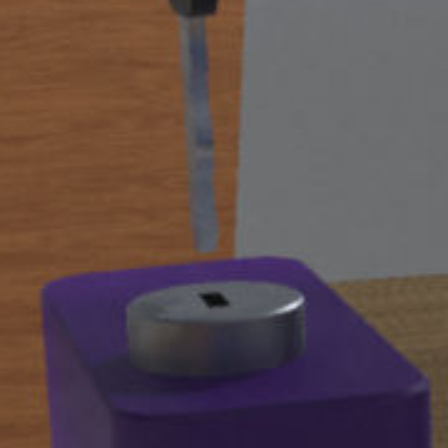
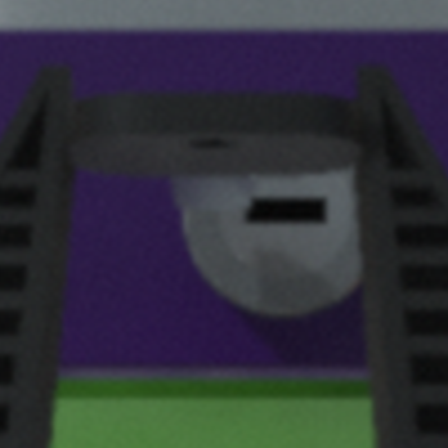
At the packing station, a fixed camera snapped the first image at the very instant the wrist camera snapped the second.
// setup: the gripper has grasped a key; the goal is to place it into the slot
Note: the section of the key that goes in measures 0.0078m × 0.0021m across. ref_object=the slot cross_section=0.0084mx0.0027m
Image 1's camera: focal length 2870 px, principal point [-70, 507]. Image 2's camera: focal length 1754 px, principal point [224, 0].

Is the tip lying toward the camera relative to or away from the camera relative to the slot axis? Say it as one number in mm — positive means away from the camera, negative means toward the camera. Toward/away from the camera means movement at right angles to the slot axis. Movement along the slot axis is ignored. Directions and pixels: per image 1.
7.0
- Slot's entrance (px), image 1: [214, 300]
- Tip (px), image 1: [205, 250]
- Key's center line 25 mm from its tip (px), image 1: [193, 41]
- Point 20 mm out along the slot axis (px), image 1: [205, 131]
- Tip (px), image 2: [216, 200]
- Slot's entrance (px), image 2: [285, 209]
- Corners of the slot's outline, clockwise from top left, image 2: [244, 196], [326, 196], [326, 223], [244, 223]
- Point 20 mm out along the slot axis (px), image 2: [292, 184]
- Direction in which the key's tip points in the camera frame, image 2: [0.00, 0.23, 0.97]
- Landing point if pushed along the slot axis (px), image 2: [216, 205]
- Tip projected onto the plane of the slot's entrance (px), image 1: [207, 288]
